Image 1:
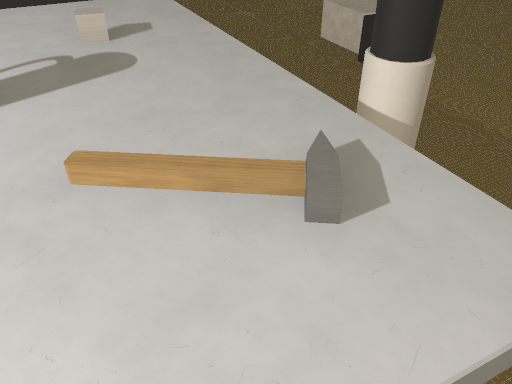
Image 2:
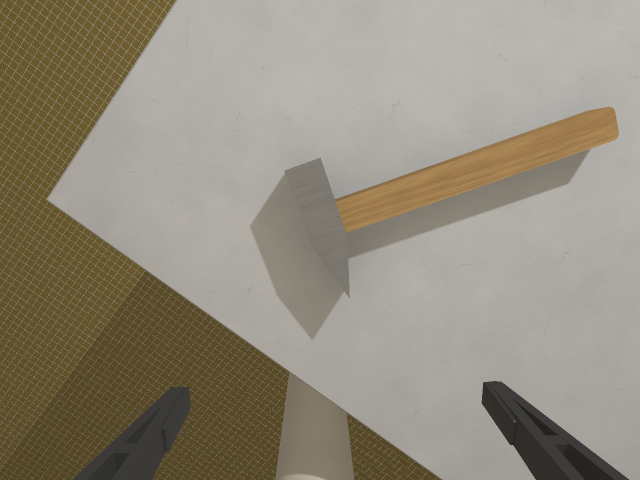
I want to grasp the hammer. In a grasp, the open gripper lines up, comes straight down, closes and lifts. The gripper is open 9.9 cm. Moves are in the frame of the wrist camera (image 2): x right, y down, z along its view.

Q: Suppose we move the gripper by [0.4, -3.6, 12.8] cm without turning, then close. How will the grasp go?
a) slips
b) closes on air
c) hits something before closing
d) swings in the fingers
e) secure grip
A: b
